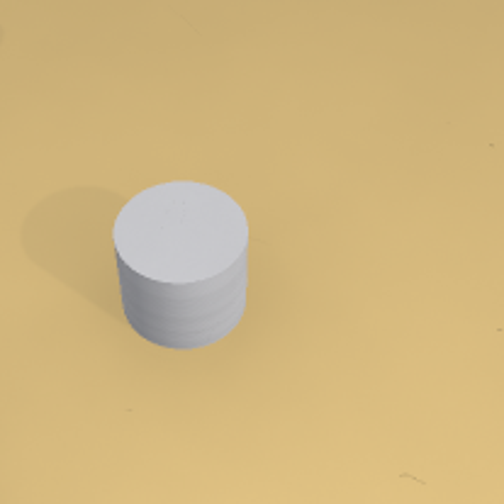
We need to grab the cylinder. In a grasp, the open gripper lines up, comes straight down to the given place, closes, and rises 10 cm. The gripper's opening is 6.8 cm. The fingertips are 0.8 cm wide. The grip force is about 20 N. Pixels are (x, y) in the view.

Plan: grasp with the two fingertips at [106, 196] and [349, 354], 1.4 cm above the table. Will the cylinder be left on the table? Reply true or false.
false
